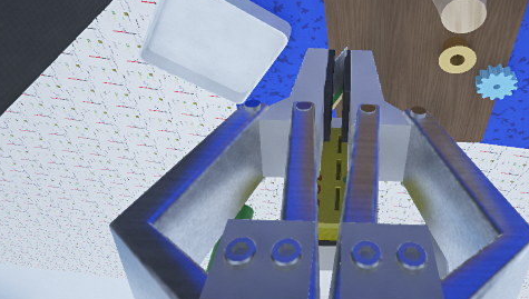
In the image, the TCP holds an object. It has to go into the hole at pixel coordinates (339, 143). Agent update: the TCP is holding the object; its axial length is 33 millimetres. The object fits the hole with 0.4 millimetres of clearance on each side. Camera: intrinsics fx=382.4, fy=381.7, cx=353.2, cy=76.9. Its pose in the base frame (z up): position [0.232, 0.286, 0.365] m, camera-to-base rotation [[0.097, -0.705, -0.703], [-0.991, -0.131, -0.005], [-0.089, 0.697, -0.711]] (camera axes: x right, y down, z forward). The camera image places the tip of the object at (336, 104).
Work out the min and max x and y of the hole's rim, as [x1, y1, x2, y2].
[337, 134, 341, 152]

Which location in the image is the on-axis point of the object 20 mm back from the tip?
(339, 75)

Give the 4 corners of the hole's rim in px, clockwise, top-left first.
(338, 134), (341, 134), (341, 152), (337, 152)

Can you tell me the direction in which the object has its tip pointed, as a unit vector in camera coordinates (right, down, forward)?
[-0.10, 0.65, 0.76]

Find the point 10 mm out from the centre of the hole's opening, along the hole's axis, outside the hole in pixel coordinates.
(340, 130)

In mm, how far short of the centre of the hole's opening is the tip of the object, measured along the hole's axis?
14.5 mm

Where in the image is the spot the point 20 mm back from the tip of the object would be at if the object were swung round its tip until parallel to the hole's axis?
(337, 73)

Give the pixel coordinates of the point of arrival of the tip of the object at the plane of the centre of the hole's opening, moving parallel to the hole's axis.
(335, 123)

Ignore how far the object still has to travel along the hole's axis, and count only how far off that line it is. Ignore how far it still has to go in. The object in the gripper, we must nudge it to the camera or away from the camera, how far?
To the camera, 11.0 mm.

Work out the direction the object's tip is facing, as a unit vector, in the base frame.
[-1.00, 0.01, -0.08]

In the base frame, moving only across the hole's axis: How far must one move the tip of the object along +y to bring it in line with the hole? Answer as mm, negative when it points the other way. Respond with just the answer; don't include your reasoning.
-3.5

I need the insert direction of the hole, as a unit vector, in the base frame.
[-1.00, -0.03, -0.03]

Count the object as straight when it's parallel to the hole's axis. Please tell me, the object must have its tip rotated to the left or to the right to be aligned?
To the right.

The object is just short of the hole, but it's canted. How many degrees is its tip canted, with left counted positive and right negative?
+2°

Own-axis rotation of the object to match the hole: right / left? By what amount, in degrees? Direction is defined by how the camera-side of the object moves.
28 deg right

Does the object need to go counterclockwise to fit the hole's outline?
Yes

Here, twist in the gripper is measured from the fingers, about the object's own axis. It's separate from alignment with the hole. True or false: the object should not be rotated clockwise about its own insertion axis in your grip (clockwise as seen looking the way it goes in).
True

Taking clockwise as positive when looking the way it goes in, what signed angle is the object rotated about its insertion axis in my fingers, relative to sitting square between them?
28°

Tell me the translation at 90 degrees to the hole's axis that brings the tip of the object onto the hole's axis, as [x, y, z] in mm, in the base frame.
[-0.2, -3.5, 10.8]

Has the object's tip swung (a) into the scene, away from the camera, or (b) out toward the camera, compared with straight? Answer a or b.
a

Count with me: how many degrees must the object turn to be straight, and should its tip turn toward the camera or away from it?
3 degrees, toward the camera.
